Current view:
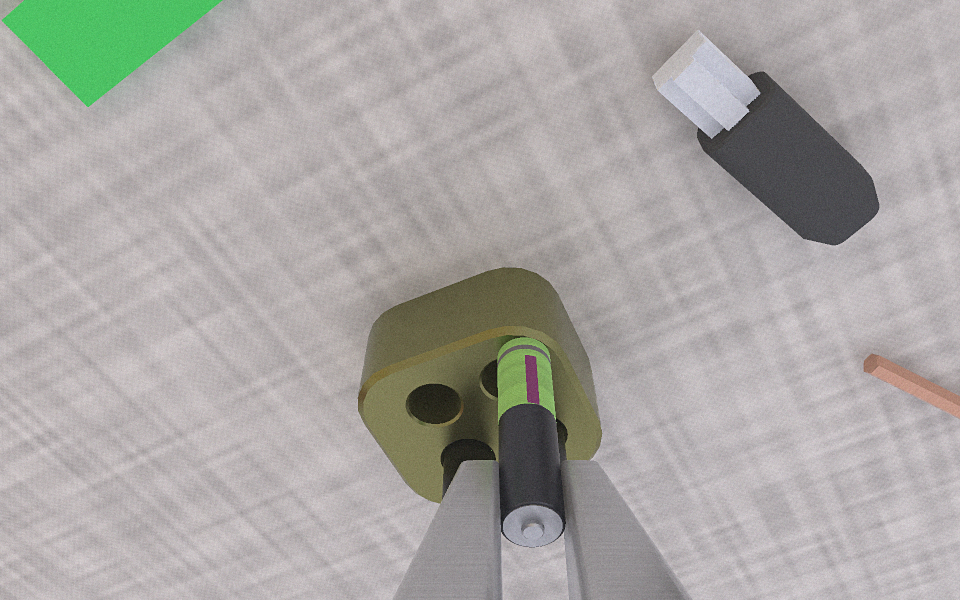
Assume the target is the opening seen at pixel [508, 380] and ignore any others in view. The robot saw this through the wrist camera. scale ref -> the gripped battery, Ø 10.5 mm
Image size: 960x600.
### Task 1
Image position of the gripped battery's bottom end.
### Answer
(523, 357)

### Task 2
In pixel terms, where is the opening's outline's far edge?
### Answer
(509, 401)

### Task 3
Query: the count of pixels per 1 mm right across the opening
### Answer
4.9

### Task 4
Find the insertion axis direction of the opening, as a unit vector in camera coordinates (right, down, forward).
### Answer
[0.00, -0.56, 0.83]

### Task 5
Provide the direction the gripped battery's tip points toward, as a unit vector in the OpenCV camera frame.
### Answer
[0.01, -0.55, 0.83]

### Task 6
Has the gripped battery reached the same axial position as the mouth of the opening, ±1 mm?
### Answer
Yes

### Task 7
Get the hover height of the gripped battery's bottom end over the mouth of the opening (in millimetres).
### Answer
0.2 mm

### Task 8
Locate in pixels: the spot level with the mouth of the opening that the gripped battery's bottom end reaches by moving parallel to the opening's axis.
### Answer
(523, 356)

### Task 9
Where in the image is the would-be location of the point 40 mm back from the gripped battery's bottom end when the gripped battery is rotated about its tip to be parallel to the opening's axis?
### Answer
(533, 509)

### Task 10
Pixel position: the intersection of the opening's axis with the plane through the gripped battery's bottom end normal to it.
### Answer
(508, 381)

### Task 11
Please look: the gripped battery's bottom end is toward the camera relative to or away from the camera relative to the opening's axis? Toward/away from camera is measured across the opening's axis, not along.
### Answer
Toward

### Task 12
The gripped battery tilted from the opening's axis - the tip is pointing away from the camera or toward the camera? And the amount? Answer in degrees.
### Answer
Away, 1 deg

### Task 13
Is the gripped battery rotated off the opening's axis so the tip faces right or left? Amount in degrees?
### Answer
0 deg
